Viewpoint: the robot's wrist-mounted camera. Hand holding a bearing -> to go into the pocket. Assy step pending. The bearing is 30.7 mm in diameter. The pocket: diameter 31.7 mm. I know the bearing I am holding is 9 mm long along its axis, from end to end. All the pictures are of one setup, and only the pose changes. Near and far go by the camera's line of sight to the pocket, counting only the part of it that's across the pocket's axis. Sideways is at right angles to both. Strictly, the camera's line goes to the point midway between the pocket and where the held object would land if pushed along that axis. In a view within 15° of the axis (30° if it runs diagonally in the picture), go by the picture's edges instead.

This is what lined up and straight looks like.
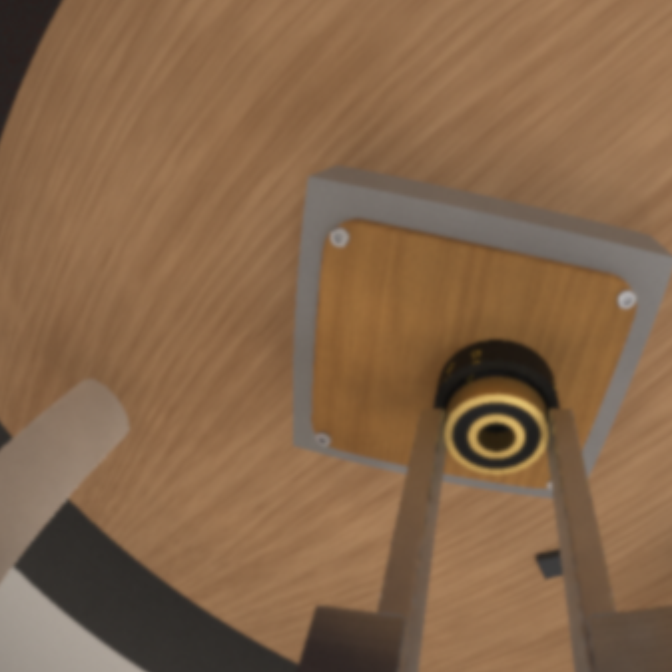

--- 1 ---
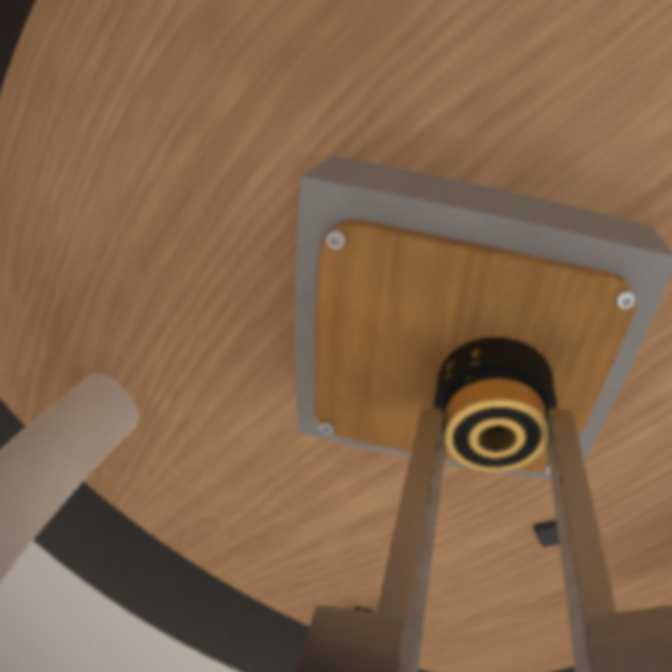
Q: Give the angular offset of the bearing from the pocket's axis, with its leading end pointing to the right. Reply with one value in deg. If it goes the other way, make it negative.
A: -3
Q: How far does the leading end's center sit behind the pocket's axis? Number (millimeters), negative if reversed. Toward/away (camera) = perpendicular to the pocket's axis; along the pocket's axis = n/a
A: -2.3
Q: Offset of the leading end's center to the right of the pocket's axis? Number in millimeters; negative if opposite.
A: -0.1
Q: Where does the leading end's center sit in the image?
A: (495, 417)
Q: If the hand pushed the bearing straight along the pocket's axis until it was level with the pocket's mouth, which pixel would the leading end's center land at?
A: (495, 405)
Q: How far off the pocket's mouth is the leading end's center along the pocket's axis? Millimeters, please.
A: 5.5 mm

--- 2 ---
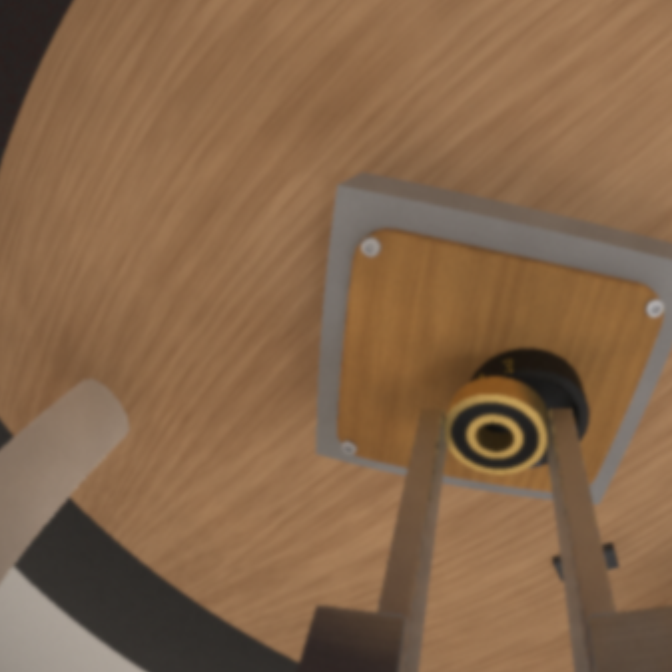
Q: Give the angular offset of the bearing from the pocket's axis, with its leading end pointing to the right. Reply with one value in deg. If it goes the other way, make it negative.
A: +7
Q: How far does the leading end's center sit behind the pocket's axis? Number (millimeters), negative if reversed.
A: -3.6
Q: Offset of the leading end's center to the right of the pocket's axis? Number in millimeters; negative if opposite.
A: -8.9
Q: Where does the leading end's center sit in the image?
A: (498, 418)
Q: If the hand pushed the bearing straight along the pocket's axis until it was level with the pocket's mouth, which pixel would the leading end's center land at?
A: (498, 414)
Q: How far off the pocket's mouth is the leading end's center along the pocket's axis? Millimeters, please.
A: 1.9 mm

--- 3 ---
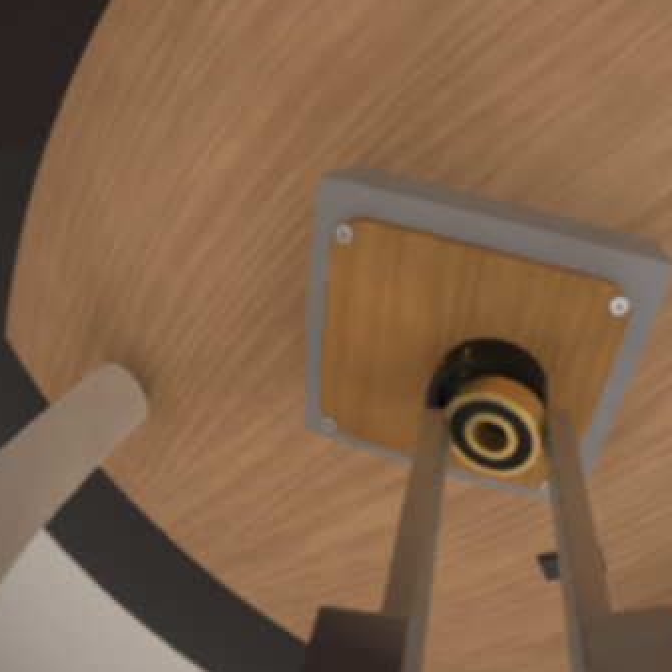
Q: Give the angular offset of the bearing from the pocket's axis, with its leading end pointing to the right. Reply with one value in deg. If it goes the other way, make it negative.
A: +11
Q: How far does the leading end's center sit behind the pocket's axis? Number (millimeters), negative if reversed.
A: -2.5
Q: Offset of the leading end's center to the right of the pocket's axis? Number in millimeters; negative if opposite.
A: +5.2
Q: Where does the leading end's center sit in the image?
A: (500, 419)
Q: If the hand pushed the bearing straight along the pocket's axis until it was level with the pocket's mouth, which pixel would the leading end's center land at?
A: (502, 408)
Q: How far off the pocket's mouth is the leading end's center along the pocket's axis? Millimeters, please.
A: 5.9 mm

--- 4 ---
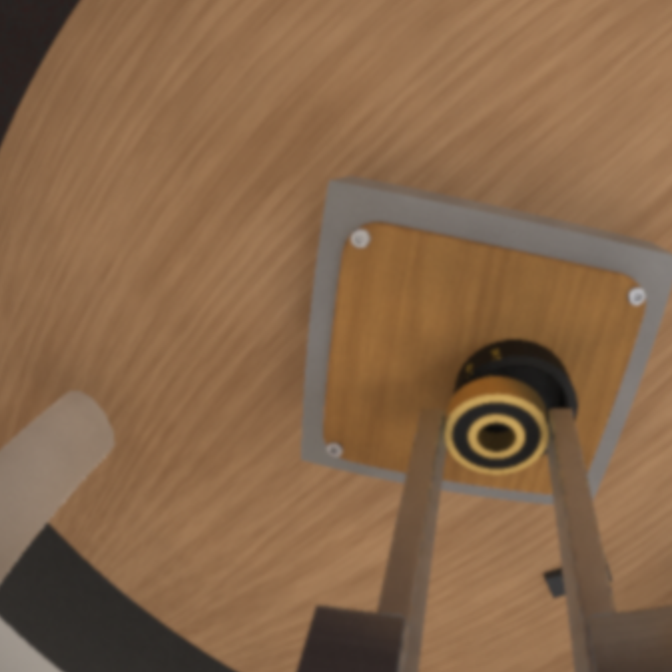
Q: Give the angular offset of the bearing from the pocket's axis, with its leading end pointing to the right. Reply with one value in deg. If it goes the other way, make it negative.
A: +4
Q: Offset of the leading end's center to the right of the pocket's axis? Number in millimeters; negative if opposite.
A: -6.3
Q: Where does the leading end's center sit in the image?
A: (496, 418)
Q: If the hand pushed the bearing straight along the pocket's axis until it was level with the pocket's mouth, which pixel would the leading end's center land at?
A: (495, 413)
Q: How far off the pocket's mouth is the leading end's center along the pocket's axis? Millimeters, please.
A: 3.2 mm

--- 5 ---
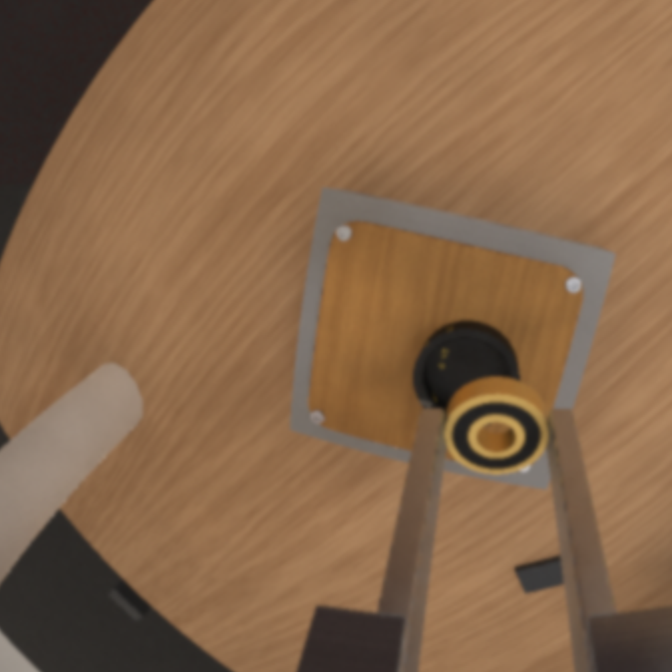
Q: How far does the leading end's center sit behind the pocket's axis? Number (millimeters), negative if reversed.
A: 0.0
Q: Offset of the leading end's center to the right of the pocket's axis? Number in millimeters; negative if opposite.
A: +11.0
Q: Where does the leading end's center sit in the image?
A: (496, 418)
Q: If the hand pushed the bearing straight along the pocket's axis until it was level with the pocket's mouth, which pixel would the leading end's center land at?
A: (496, 383)
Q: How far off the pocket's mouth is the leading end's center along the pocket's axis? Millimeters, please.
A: 29.8 mm

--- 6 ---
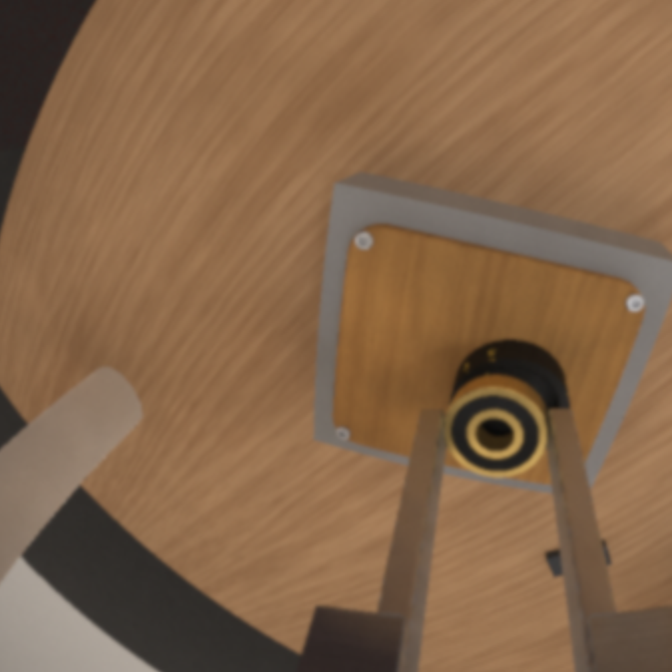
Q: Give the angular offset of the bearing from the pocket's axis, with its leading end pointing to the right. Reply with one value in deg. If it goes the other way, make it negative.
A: +5
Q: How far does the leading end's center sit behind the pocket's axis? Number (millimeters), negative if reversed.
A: -2.6
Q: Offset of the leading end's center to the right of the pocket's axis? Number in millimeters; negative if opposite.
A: -3.5
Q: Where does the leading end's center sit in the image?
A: (498, 420)
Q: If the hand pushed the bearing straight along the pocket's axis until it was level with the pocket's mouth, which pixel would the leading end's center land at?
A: (499, 404)
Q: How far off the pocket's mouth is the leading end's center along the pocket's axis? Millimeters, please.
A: 9.2 mm

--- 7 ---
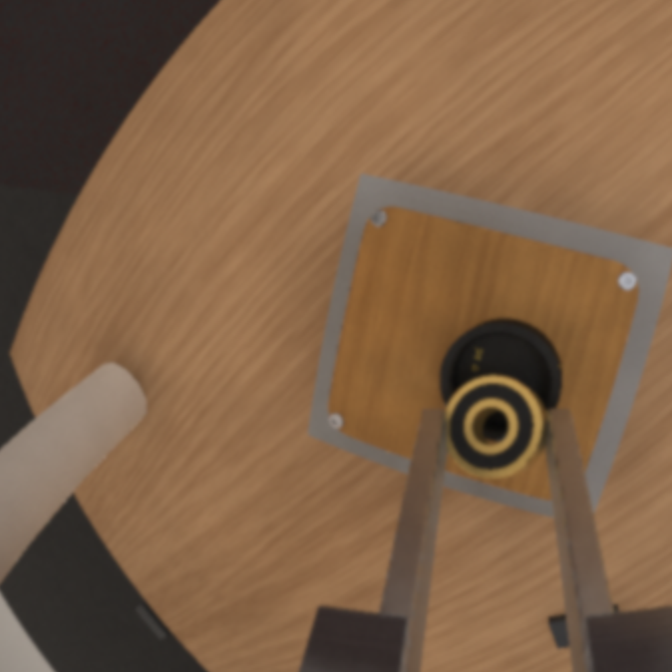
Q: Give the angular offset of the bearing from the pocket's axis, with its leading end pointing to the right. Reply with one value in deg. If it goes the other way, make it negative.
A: +19
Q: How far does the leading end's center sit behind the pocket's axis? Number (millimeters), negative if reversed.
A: +11.0
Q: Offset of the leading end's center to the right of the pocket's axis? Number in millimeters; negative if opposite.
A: +6.5
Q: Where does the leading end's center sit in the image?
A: (500, 428)
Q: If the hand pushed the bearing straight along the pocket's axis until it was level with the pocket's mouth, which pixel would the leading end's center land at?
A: (503, 421)
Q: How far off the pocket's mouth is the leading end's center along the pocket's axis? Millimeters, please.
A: 6.9 mm
